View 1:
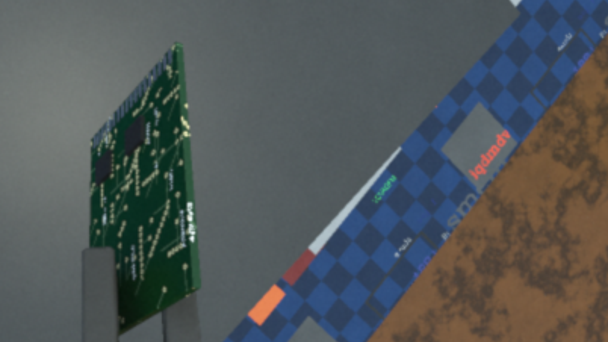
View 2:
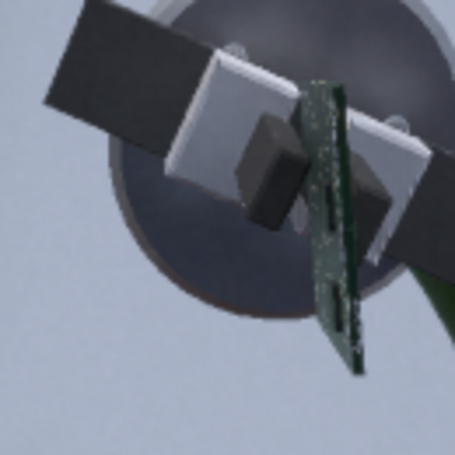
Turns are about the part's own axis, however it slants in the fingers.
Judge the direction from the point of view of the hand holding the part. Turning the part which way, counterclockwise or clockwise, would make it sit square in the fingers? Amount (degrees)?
counterclockwise, 31°
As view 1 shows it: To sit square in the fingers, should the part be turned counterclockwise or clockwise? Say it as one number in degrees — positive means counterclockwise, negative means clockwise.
31
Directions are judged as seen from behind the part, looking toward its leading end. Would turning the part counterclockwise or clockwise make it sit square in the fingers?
counterclockwise
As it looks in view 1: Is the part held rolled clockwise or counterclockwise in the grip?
clockwise
